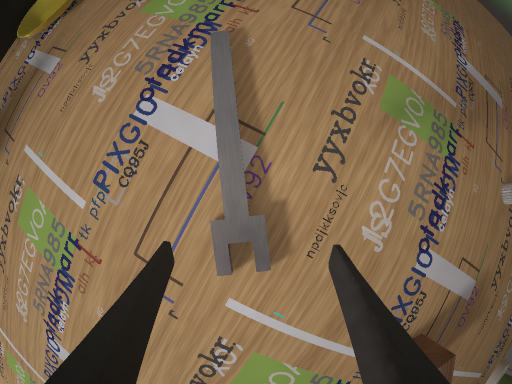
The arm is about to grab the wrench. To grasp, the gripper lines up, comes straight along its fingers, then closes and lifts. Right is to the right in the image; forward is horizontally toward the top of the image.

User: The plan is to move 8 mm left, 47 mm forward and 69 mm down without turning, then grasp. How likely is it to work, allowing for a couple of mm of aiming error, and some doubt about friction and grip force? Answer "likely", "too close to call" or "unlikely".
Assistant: too close to call
